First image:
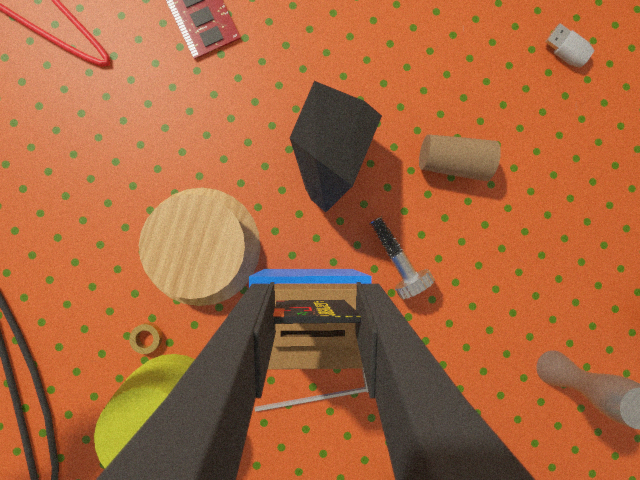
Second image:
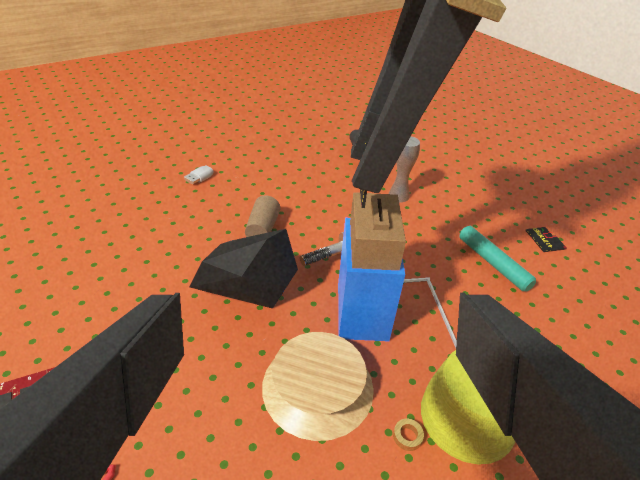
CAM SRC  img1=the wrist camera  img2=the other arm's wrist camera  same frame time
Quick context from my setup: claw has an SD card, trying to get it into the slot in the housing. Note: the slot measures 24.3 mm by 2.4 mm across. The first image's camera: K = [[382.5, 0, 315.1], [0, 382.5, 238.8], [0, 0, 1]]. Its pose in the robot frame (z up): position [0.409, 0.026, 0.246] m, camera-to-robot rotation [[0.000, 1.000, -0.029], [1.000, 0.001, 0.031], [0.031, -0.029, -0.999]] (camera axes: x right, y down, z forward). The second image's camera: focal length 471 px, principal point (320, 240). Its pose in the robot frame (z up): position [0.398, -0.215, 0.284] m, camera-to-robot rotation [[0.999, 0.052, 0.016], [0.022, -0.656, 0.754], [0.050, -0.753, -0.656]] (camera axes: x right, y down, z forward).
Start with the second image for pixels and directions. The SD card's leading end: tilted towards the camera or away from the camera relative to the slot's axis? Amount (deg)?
2.4° towards
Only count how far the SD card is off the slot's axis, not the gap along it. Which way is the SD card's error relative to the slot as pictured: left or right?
Left
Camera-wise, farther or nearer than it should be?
Nearer
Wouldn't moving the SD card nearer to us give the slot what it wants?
No
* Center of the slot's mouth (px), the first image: (312, 333)
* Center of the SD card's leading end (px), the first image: (310, 302)
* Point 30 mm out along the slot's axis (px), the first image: (315, 355)
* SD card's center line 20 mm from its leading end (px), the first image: (314, 312)
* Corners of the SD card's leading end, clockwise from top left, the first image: (276, 300), (344, 299), (344, 305), (276, 306)
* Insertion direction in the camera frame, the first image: [-0.03, 0.03, 1.00]
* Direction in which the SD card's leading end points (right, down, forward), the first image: [-0.07, 0.02, 1.00]
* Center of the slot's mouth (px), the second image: (380, 209)
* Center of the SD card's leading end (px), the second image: (362, 197)
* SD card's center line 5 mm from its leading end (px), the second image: (363, 190)
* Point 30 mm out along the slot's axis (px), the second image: (386, 170)
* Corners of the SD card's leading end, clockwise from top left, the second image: (359, 187), (362, 187), (364, 208), (361, 208)
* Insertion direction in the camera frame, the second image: [-0.05, 0.75, 0.66]
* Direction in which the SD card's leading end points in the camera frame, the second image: [-0.06, 0.78, 0.62]
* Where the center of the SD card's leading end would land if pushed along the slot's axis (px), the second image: (360, 209)
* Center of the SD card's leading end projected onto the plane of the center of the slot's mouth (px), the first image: (310, 299)
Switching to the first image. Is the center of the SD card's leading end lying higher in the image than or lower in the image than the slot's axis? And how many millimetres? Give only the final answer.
12.9 mm higher
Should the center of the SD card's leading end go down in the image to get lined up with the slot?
Yes
